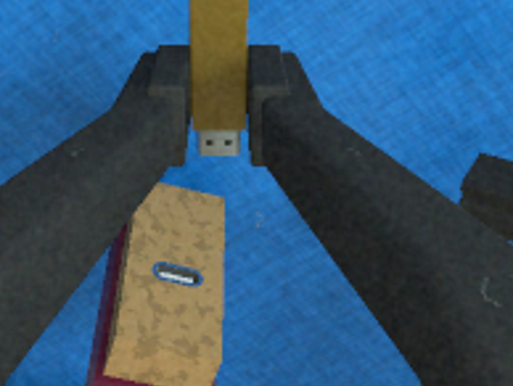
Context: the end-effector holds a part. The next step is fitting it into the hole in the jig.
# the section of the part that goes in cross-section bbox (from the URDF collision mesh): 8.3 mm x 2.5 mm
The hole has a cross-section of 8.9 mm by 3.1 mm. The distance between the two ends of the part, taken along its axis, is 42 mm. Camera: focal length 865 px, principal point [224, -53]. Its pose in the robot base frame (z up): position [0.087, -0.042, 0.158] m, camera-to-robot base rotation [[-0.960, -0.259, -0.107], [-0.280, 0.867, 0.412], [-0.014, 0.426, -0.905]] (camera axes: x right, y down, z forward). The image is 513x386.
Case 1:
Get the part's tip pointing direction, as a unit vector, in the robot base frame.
[-0.28, 0.96, -0.02]
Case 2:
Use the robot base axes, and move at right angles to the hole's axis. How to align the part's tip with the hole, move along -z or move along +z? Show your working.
Move right ≈ 0.5 mm, along [-0.98, 0.00, 0.20]
Move to the far side ≈ -5.9 mm, along [-0.20, 0.00, -0.98]
z: 0.5 × 0.2 + -5.9 × -0.98 = 5.9 mm
So: +z
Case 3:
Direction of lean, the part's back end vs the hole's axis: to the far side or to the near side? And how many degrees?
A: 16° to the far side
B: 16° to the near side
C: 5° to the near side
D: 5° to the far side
C
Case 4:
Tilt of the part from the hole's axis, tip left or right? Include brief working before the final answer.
Tip at [219, 152]
30 mm back along its center line: [218, 18]
If it were straight, that would be at [265, 23]
The difference has a component of 45.6 px left
At about 5.62 px/mm, that's 45.6 / 5.62 = 8.1 mm
Its back end leans asin(8.1 / 30) = 16° that way, so its tip points right
So: right
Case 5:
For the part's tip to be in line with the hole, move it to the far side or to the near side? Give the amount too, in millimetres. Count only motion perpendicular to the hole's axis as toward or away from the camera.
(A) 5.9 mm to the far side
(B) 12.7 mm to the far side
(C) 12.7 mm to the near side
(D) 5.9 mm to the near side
D
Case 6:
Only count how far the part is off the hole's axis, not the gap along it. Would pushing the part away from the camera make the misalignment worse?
Yes
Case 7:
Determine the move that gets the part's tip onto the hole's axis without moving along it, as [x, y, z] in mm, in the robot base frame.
[0.7, 0.0, 5.9]
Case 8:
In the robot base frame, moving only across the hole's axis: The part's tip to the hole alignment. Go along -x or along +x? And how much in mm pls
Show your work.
Move right ≈ 0.5 mm, along [-0.98, 0.00, 0.20]
Move to the far side ≈ -5.9 mm, along [-0.20, 0.00, -0.98]
x: 0.5 × -0.98 + -5.9 × -0.2 = 0.7 mm
So: 0.7 mm +x
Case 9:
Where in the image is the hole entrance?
[177, 274]
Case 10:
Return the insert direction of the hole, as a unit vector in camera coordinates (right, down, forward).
[-0.28, 0.87, 0.41]
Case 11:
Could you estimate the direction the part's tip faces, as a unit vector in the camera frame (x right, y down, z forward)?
[0.00, 0.90, 0.44]
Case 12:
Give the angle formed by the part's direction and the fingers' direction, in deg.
73
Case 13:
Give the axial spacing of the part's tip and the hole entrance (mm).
27.0
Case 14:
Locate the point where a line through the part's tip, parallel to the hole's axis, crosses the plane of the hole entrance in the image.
[182, 253]
